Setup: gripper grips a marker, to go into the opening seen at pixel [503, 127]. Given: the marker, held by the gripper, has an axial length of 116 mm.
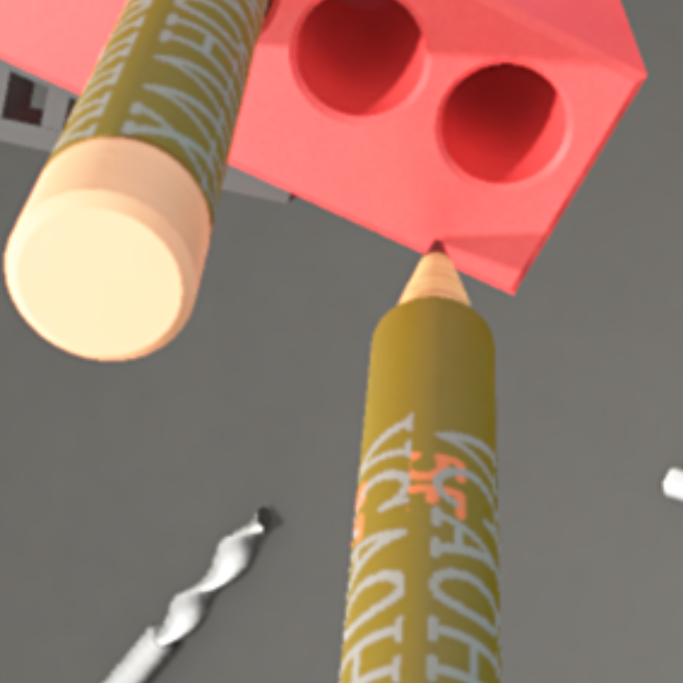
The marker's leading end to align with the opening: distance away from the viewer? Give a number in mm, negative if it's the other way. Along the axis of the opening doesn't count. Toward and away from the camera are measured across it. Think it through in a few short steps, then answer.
Leading end at [437, 243], opening at [503, 127]
Gap along the axis ≈ 1.1 mm
Pushed straight in, it lands at [437, 239]
Its miss has a component of 105.8 px away from the viewer
Scale that way ≈ 7.5 px/mm
Offset = 105.8 / 7.5 = 14.1 mm
=> -14.1

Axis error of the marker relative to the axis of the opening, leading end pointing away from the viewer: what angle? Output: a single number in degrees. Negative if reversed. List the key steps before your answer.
If it were straight, the marker would be seen about 26° from end-on
It's seen about 30° from end-on
Its rear end leans 30 - 26 = 4° away from the viewer, so its leading end points toward the viewer
=> -4

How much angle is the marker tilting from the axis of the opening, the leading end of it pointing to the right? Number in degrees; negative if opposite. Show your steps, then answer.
Leading end at [437, 243]
50 mm back along its center line: [427, 490]
If it were straight, that would be at [444, 465]
The difference has a component of 19.7 px to the left
At about 9.89 px/mm, that's 19.7 / 9.89 = 2.0 mm
Its rear end leans asin(2.0 / 50) = 2° that way, so its leading end points to the right
=> +2

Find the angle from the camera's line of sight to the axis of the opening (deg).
22°

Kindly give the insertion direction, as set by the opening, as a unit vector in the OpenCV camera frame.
[0.00, -0.60, 0.80]
